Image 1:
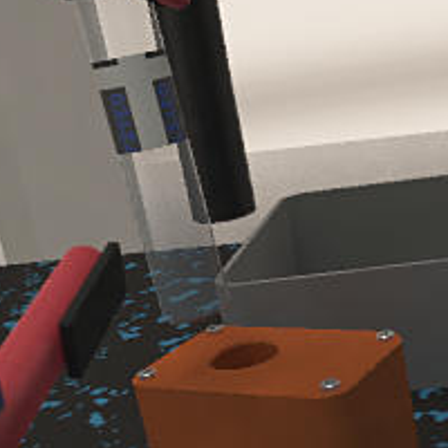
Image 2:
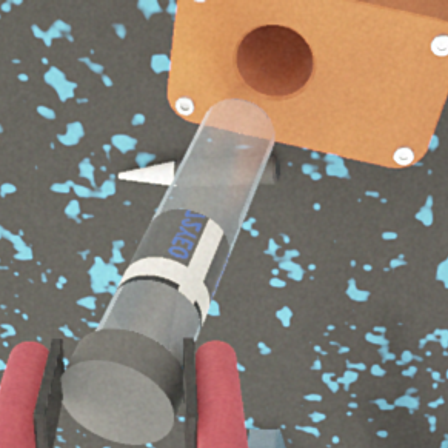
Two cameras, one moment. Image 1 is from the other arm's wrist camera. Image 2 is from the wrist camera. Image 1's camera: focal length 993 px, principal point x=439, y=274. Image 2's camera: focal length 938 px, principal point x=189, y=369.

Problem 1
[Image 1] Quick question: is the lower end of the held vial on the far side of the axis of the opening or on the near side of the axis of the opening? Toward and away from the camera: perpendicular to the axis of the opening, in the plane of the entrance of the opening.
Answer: Near side

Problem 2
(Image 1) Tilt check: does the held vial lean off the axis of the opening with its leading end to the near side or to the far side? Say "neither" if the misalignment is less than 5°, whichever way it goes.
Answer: neither

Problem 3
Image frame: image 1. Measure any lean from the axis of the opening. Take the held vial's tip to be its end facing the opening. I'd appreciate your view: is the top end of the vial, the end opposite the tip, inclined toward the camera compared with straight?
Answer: No

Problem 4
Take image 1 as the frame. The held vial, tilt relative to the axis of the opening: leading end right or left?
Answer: Right

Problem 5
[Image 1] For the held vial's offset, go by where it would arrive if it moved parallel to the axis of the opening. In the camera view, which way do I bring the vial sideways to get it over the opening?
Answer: To the right
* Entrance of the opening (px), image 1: x=244, y=354
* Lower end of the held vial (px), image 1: x=198, y=312
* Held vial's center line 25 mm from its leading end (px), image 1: x=174, y=226
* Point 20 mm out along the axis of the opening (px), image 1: x=230, y=289
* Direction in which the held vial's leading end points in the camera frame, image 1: [0.19, 0.94, 0.27]
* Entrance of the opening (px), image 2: x=274, y=63
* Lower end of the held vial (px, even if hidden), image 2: x=239, y=130
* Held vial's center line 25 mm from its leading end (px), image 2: x=214, y=186
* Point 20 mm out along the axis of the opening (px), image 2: x=261, y=105
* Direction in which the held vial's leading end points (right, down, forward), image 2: [0.27, -0.70, 0.66]
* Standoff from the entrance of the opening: 17.0 mm
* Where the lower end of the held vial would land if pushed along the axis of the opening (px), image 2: x=251, y=94
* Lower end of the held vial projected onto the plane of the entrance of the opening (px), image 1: x=211, y=368
